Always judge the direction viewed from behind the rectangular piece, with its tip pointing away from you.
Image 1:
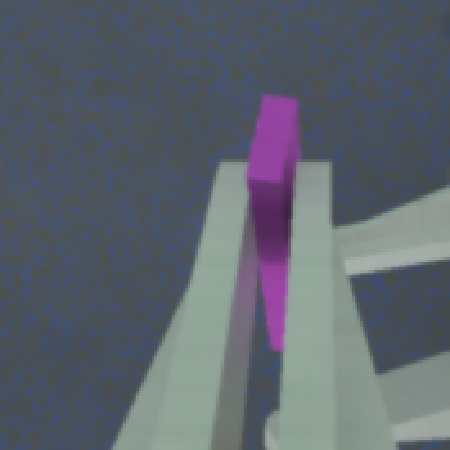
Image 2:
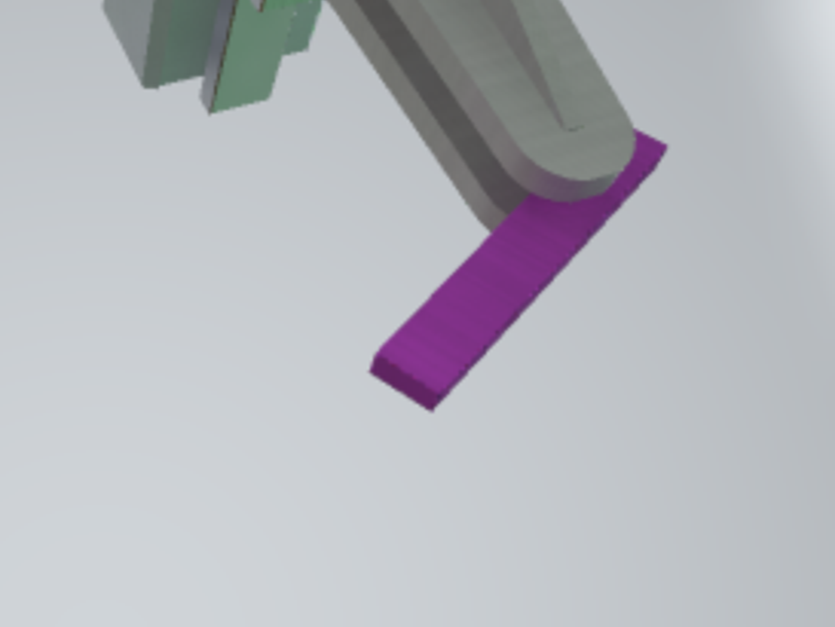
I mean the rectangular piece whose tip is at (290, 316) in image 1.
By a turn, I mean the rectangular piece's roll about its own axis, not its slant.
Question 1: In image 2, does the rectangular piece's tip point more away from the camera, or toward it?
toward
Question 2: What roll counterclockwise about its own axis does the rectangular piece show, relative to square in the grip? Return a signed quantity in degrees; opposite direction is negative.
-8
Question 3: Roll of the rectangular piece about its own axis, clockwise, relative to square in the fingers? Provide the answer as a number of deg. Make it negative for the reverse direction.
8
